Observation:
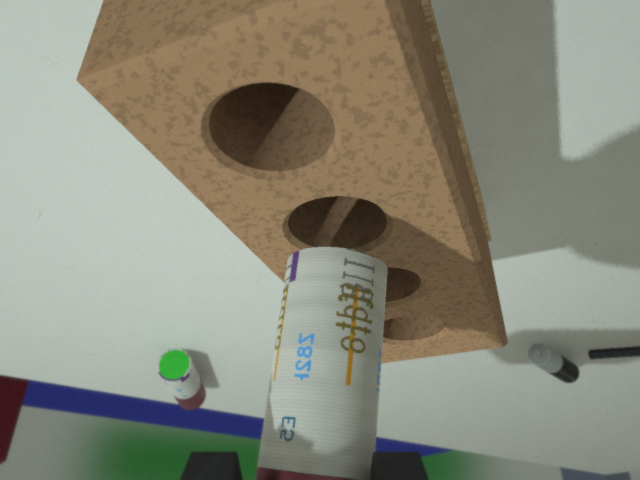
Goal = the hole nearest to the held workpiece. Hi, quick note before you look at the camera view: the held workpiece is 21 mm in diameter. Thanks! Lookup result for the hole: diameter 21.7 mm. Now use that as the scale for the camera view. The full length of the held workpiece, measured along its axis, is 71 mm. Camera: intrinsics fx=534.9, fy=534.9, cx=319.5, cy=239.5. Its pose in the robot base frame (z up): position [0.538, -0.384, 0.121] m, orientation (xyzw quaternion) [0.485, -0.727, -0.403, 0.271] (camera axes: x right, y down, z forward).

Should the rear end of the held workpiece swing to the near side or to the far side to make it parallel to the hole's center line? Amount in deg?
Near side, 8°

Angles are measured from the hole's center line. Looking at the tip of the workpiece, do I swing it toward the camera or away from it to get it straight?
Away

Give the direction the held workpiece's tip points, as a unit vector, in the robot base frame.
[0.10, -0.17, -0.98]

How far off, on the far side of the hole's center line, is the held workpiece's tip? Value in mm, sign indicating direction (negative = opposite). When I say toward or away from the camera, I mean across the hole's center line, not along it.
0

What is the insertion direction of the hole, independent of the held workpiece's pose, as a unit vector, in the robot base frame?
[0.00, 0.00, -1.00]

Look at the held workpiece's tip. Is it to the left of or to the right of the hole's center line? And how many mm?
0 mm
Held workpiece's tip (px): x=337, y=265
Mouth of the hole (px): x=337, y=229
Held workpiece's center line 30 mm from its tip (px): x=321, y=413
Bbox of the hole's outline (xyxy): [288, 199, 387, 254]
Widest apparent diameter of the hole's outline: 99 px
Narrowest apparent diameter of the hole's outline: 54 px
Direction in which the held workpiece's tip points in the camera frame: [0.11, -0.91, 0.39]
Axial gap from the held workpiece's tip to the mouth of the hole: 9 mm
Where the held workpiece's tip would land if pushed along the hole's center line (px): x=336, y=229
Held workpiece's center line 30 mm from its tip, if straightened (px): x=340, y=410
